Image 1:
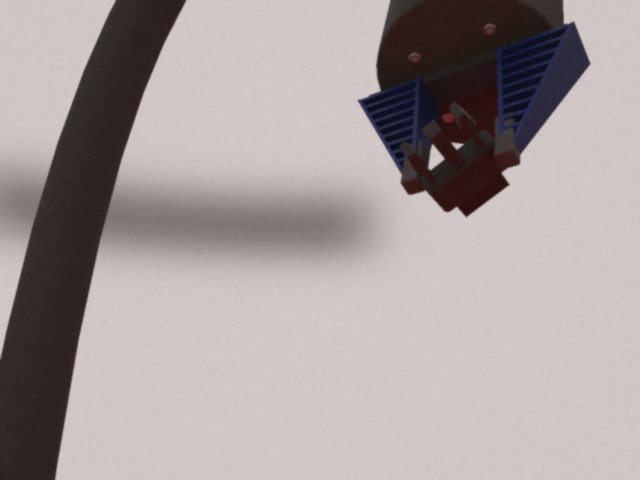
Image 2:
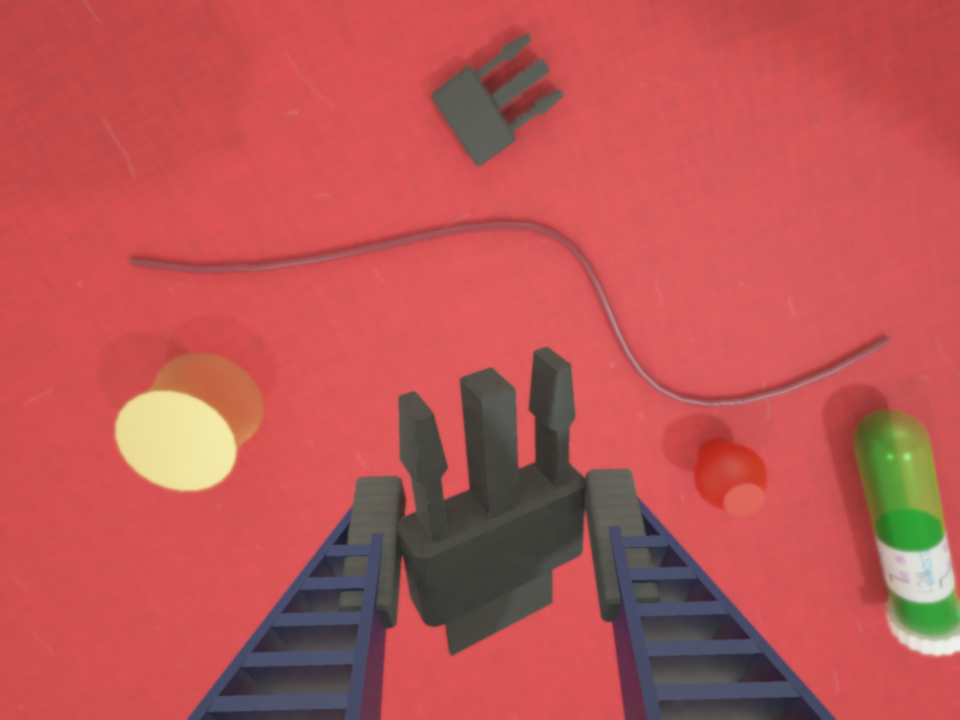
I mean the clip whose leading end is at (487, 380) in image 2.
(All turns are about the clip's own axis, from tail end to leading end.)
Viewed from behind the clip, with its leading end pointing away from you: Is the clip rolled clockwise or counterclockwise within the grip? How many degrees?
clockwise, 28.0 deg

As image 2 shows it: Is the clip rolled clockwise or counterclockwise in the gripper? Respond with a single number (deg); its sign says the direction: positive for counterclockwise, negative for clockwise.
28.0
